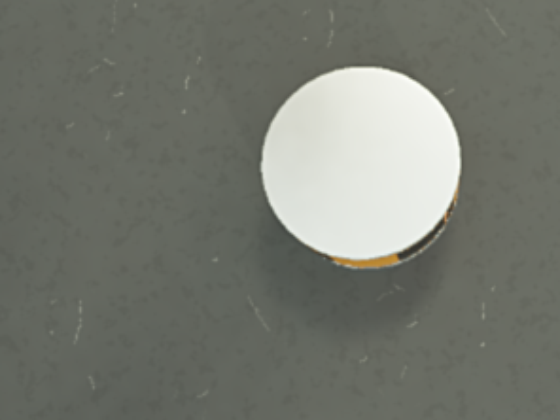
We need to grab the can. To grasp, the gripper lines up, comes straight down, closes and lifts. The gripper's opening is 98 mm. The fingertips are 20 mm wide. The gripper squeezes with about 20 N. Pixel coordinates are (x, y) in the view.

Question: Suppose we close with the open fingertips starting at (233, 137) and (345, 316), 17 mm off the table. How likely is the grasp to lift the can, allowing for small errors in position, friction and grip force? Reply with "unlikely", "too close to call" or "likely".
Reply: unlikely
